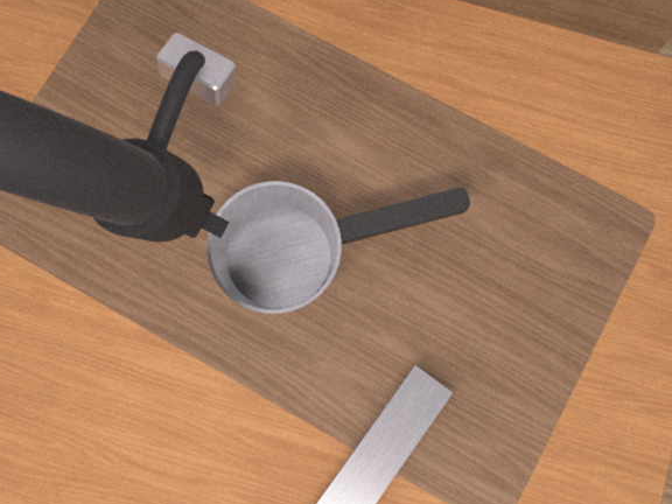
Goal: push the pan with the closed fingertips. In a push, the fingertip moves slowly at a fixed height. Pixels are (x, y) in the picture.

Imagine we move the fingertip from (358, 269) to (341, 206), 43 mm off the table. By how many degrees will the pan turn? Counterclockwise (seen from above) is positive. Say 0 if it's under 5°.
27
